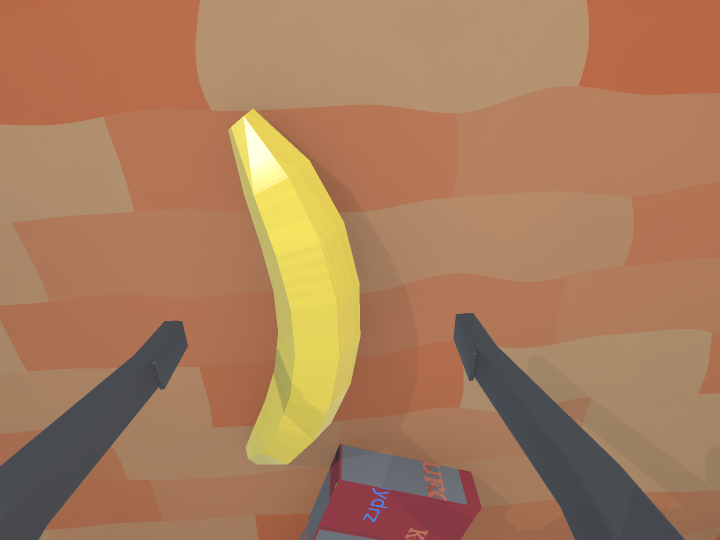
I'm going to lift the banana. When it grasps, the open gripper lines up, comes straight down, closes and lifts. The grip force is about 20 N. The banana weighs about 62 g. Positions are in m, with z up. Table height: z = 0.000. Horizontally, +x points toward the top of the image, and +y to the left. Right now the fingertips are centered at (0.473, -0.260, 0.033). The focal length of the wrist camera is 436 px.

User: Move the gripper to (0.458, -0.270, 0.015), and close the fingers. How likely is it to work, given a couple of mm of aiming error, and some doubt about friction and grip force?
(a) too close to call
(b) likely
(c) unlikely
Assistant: a

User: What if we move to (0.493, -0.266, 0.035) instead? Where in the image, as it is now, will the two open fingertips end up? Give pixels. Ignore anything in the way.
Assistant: (193, 277) and (483, 270)
